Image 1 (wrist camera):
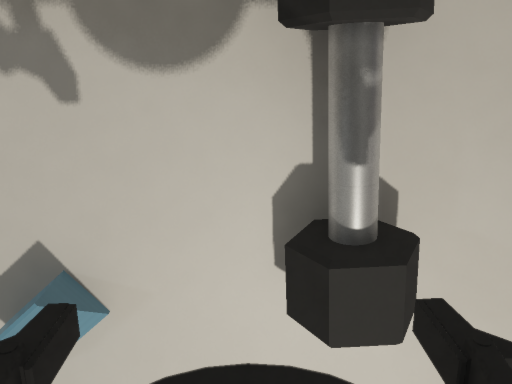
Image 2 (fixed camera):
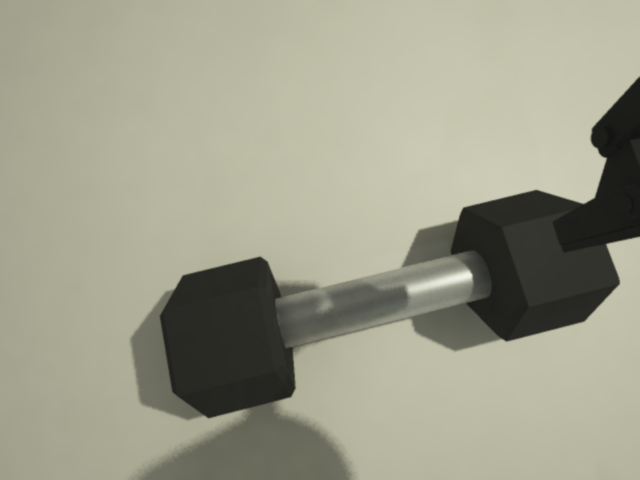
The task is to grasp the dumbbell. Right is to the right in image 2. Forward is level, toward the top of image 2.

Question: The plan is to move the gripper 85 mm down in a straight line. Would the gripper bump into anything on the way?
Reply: Yes.
